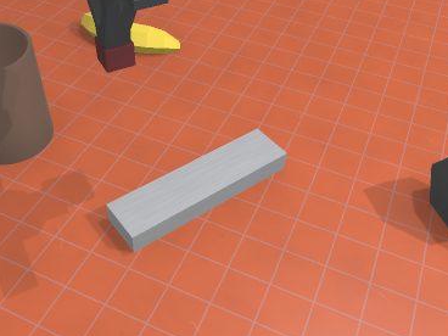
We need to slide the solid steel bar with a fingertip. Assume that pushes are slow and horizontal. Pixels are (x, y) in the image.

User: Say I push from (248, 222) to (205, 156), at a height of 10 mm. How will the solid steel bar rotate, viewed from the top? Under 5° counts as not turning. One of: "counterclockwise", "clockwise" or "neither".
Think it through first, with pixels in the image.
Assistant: In the image, it goes mostly up.
The center of mass is at (200, 185).
The push's line passes right of the center of mass.
Pushing up, right of the center of mass, turns it counterclockwise.
Answer: counterclockwise
